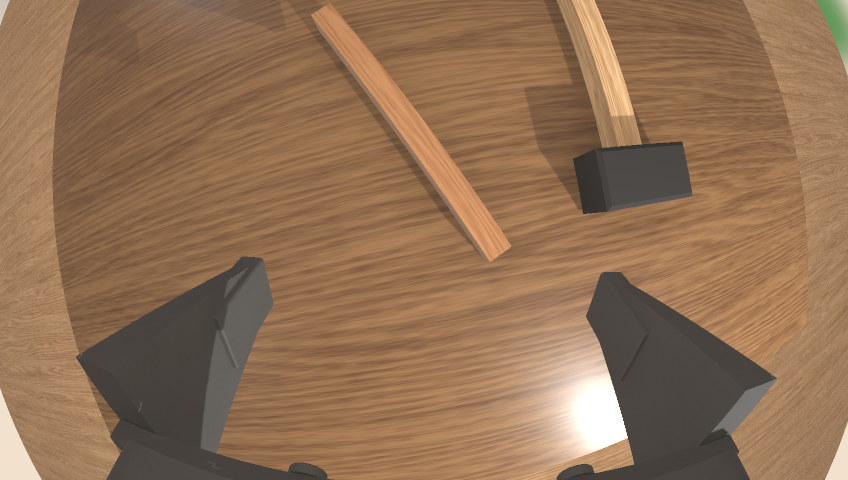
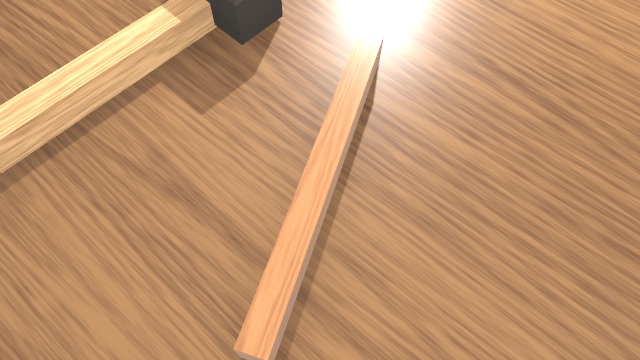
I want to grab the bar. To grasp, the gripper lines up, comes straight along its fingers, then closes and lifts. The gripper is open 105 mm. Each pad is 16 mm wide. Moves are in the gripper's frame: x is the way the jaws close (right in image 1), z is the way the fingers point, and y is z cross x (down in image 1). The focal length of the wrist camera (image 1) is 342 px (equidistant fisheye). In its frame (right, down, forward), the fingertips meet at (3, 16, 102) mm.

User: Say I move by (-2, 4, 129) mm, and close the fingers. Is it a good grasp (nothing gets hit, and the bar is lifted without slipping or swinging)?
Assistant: Yes

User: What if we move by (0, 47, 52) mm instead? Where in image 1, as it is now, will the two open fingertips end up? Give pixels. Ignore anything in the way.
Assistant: (325, 302) and (528, 310)

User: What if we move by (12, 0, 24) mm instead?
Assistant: (324, 249) and (595, 260)
